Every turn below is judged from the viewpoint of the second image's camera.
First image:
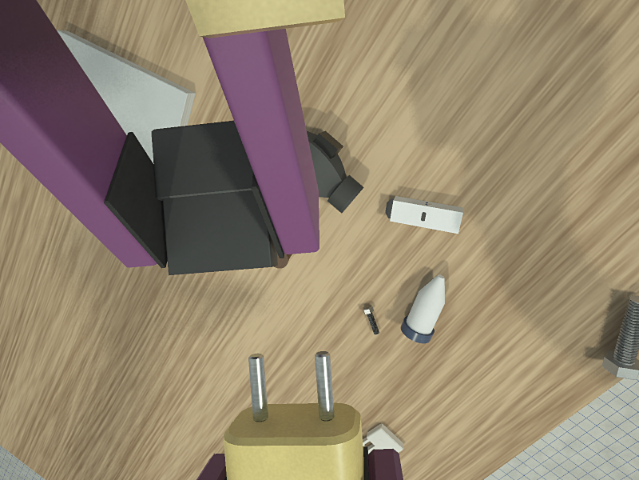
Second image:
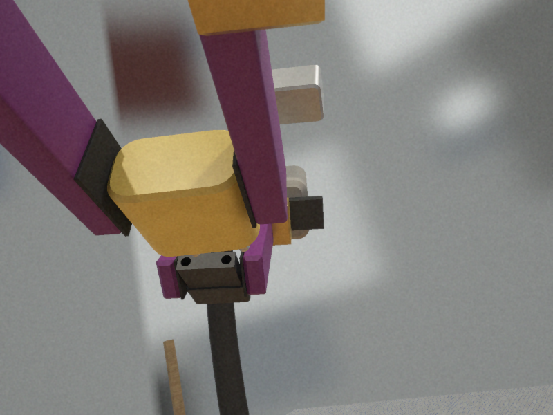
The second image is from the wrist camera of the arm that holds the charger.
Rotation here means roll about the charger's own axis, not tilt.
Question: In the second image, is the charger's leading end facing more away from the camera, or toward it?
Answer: away
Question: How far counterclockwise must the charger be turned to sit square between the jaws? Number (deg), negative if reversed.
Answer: -3
